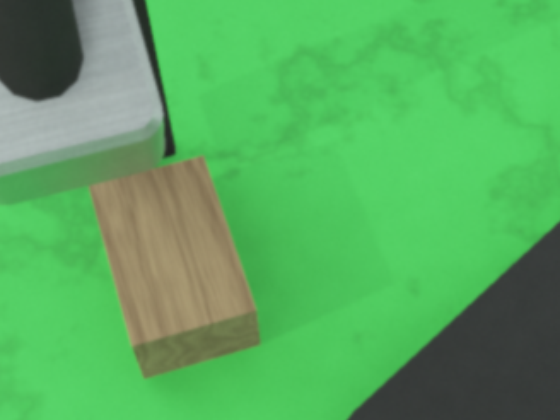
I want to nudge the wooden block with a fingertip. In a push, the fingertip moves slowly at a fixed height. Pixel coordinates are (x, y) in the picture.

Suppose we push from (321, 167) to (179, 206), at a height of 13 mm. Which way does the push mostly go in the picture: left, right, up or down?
left

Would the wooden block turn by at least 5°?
Yes
